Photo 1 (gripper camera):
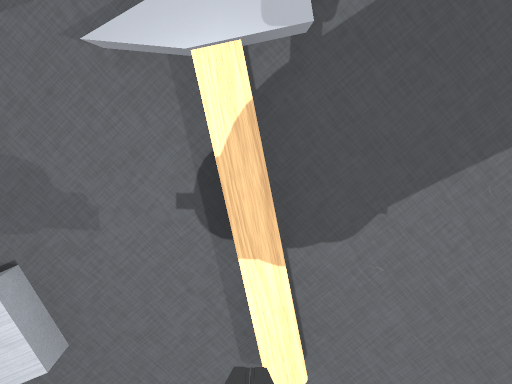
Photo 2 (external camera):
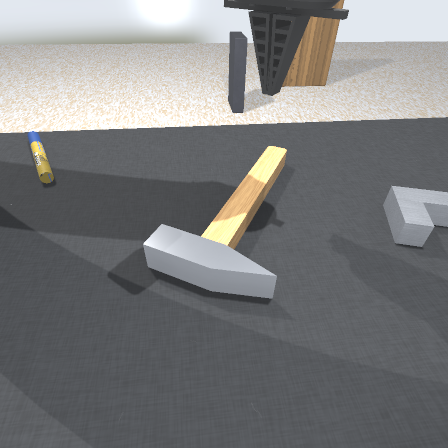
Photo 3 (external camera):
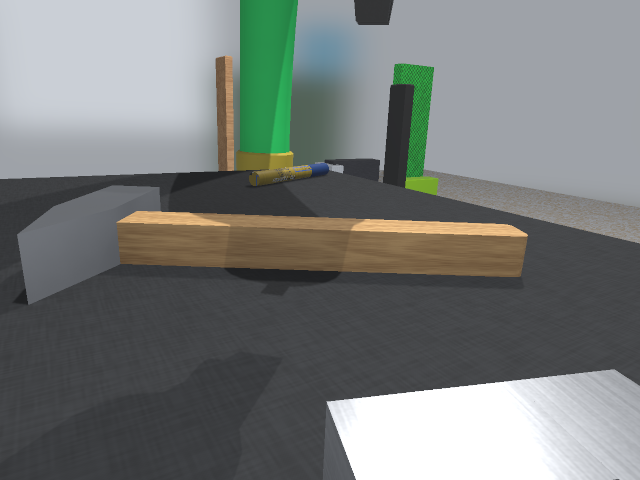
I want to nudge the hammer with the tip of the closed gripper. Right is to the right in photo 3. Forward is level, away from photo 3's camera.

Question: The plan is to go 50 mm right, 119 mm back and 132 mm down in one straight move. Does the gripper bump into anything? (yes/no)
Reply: yes
